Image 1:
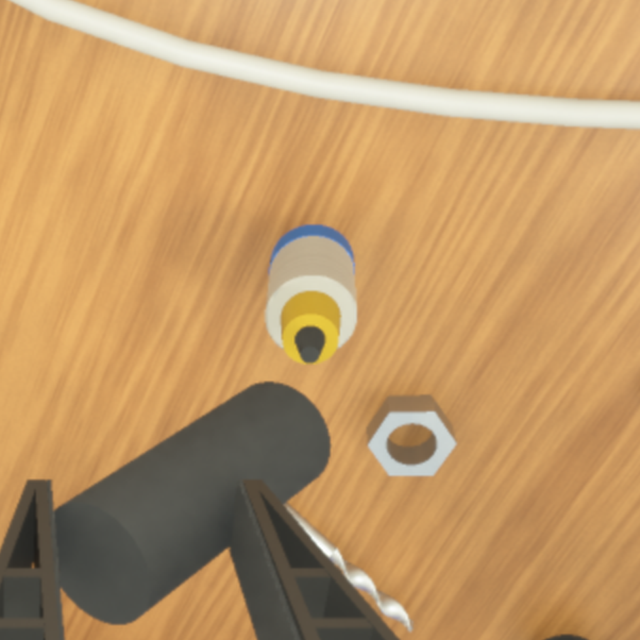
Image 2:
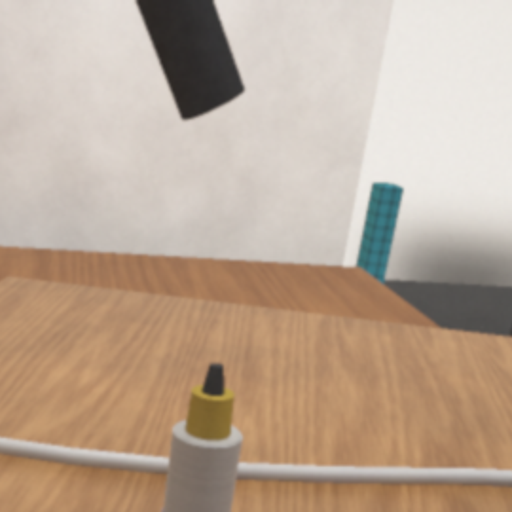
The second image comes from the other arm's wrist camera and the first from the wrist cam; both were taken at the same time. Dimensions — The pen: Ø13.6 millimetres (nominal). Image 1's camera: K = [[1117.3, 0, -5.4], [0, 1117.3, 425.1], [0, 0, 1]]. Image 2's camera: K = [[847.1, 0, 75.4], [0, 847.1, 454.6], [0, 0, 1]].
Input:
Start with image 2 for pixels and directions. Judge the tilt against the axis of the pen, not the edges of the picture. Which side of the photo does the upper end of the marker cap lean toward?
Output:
The left.

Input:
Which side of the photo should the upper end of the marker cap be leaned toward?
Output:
The right.

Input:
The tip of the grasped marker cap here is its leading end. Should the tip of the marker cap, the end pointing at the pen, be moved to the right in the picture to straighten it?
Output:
No

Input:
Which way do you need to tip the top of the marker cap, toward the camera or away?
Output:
away

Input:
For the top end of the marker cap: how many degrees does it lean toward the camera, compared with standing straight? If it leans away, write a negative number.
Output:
+7.3°

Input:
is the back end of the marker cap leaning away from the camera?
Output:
no

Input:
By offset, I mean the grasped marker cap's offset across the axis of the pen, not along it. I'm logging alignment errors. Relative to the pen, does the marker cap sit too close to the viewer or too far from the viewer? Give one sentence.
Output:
It sits too far from the viewer.

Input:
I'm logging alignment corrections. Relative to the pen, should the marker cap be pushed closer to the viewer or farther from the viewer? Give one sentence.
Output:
It should be pushed closer to the viewer.

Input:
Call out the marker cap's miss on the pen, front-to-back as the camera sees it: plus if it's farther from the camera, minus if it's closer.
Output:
+14.8 mm

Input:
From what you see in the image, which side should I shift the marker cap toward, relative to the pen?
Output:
The right
